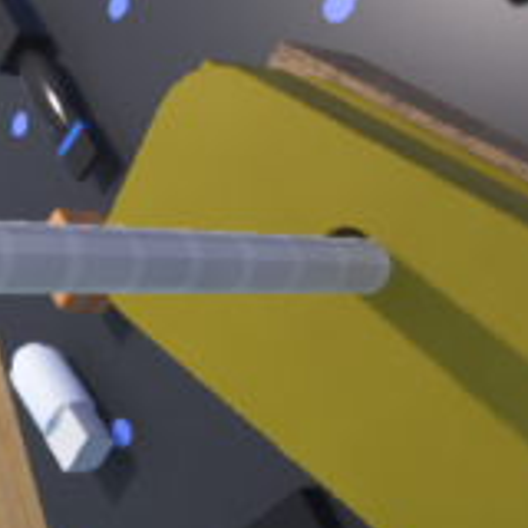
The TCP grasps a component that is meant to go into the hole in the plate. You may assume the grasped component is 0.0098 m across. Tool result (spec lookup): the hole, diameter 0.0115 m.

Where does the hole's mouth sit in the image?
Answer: (345, 258)
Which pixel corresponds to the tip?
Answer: (363, 266)
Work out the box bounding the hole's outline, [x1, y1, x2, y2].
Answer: [315, 226, 377, 290]
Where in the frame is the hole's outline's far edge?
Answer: (315, 260)
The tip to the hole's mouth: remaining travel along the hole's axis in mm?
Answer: 0 mm
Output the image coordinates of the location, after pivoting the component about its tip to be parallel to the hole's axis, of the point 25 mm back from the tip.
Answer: (278, 270)
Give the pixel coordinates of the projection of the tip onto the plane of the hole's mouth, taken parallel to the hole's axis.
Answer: (364, 266)
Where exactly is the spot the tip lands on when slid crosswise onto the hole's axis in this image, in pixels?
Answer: (344, 258)
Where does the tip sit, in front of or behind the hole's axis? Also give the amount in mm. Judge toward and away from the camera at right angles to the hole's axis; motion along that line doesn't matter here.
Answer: 3 mm in front
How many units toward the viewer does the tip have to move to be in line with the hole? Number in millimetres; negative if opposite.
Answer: -3
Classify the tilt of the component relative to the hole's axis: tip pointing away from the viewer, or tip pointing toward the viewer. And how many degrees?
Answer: 2° toward
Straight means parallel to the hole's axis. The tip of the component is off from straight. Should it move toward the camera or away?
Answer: away
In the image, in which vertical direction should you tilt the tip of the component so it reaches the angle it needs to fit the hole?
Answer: Up
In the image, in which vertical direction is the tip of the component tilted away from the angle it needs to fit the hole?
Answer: Down
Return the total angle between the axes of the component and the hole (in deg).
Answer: 3
